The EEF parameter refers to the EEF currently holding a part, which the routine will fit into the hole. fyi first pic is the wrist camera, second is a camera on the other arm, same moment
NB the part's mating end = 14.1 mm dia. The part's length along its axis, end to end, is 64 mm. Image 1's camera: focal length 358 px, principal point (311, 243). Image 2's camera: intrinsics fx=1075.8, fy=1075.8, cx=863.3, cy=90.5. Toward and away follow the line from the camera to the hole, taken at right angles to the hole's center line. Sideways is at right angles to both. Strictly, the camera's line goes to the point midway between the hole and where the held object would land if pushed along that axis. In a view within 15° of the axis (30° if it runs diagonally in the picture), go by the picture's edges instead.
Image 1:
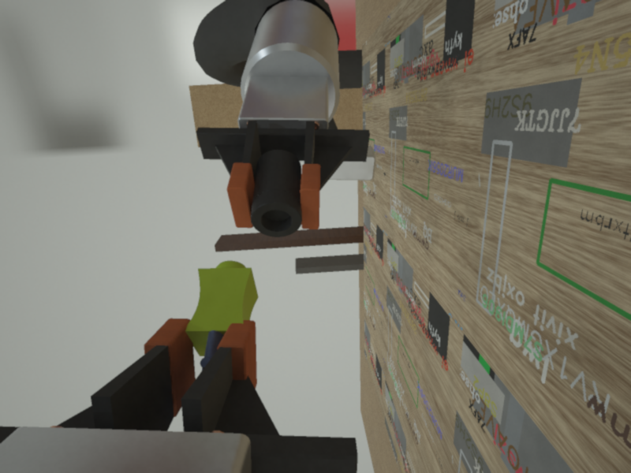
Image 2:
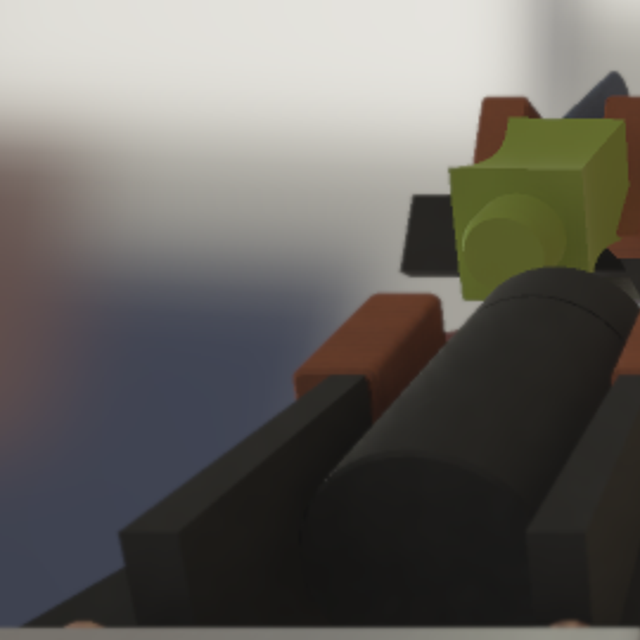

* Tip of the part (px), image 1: (232, 269)
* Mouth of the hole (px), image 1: (276, 221)
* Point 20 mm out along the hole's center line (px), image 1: (274, 255)
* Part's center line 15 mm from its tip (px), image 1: (227, 300)
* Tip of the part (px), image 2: (503, 255)
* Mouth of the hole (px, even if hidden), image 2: (566, 353)
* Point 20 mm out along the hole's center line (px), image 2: (611, 283)
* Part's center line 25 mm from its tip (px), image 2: (557, 194)
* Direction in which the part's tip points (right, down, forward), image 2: [-0.04, 0.27, -0.96]
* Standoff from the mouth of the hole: 25.8 mm
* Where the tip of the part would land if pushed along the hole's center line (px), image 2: (425, 340)
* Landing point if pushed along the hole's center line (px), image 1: (238, 223)
